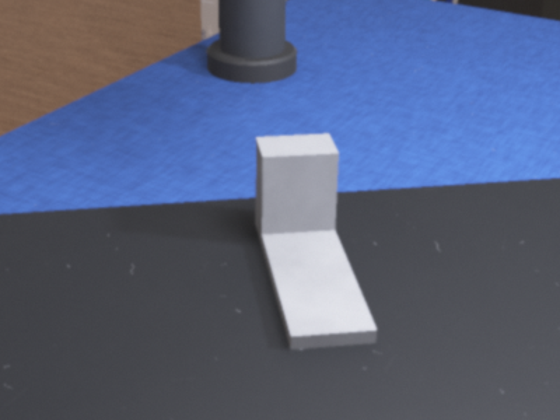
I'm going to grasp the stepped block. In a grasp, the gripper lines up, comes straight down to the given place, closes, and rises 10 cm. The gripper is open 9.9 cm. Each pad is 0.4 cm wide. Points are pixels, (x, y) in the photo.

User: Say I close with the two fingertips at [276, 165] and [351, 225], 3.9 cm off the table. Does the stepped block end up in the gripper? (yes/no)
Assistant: yes
